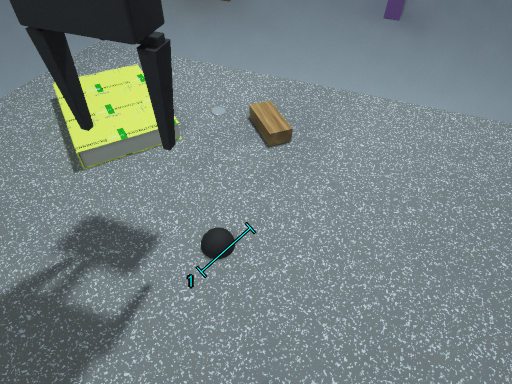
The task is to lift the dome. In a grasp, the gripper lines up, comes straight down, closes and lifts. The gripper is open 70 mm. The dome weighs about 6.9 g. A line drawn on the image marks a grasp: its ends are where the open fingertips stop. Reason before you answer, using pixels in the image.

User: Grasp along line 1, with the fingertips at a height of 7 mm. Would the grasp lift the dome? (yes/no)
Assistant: Open fingertips: (201, 271) and (250, 228)
Way in: clear.
The fingers overlap it by 8 mm from their tips.
They meet a corner or a slope.
That's too steep for friction to hold.
Answer: no
